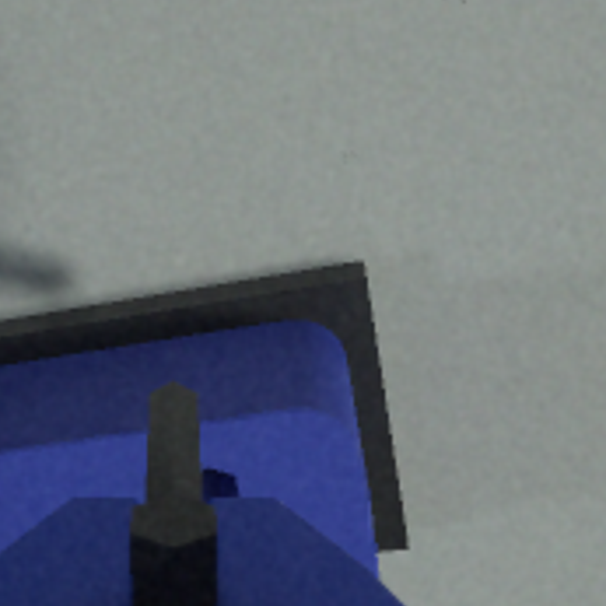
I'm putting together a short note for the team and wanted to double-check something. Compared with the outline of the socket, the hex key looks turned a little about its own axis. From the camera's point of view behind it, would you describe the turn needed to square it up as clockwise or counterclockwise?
Counterclockwise

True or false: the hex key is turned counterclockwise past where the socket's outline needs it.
False

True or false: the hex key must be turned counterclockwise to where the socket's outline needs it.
True

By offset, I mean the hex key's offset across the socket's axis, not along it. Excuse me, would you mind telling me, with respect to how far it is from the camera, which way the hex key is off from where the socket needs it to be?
Too near the camera

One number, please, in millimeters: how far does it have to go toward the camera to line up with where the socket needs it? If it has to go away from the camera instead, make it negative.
-12.9 mm

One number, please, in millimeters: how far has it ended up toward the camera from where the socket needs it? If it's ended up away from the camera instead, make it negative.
+12.9 mm

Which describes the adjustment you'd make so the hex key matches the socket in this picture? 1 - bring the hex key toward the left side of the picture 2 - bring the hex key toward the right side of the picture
2

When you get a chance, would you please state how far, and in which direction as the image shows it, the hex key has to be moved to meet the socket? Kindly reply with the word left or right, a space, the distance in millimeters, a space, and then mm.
right 5.7 mm

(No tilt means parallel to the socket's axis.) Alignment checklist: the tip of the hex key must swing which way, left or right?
right

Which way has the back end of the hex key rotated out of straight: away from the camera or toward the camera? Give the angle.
Toward the camera, 5°

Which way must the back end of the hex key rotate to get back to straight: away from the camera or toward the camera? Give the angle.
Away from the camera, 5°
